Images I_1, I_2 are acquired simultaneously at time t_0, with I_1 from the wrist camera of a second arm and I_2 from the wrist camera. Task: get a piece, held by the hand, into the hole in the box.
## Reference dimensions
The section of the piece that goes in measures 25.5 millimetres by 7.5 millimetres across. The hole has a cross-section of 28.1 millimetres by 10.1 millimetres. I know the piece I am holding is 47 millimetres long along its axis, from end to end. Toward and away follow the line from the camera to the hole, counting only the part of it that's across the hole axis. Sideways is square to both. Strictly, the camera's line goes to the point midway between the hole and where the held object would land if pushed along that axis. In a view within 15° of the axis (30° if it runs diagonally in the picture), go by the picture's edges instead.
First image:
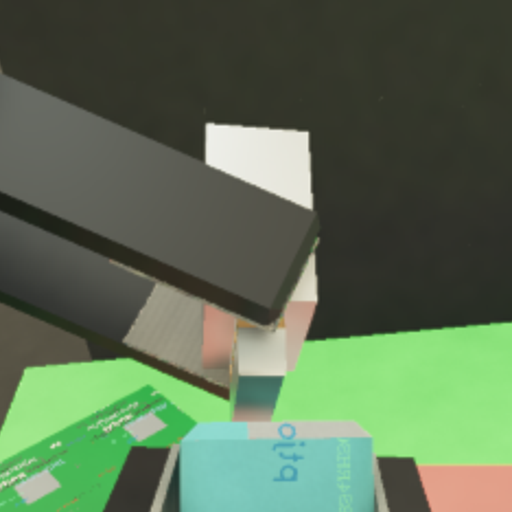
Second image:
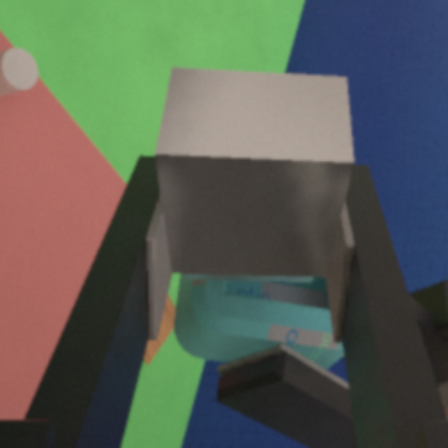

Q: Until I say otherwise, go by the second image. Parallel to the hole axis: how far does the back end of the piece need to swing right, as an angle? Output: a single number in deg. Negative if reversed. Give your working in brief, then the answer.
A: Tip at (250, 265)
30 mm back along its center line: (255, 178)
If it were straight, that would be at (305, 187)
The difference has a component of 44.8 px left
At about 5.75 px/mm, that's 44.8 / 5.75 = 7.8 mm
Its back end leans asin(7.8 / 30) = 15° that way, so its tip points right
=> 15

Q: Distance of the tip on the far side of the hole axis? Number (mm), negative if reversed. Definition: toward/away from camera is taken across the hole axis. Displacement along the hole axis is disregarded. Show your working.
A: The second image: tip at (250, 265), hole at (290, 279)
The first image: tip at (255, 403), hole at (266, 425)
Let g be the gap along the axis, d the offset away from the second image's camera, and s the offset to the right in the second image
s ≈ -8.5 mm
In the second image it looks -3.2 mm out along the axis: 0.56 g + 0.83 d + 0.05 s = -3.2
In the first image it looks 3.8 mm out along the axis: 1.0 g + 0.02 d + 0.03 s = 3.8
Solving: g = 4.2 mm, d = -6.2 mm
=> -6.2

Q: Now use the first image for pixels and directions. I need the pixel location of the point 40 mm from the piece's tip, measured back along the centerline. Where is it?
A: (252, 207)

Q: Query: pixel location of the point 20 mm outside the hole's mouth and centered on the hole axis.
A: (264, 299)

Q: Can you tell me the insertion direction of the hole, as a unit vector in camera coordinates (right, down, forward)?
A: [0.02, 1.00, -0.09]

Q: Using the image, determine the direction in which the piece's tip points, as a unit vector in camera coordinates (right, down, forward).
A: [0.06, 0.93, -0.38]

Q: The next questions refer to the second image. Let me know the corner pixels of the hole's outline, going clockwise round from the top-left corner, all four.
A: (230, 247), (347, 269), (349, 311), (226, 290)

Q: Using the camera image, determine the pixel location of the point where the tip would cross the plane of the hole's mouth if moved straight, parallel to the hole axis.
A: (244, 274)

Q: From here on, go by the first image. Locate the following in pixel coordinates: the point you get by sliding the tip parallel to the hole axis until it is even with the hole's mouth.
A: (255, 428)

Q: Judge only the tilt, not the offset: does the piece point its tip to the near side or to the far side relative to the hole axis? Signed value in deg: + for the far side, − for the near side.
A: -17

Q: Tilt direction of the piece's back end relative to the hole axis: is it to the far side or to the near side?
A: far side
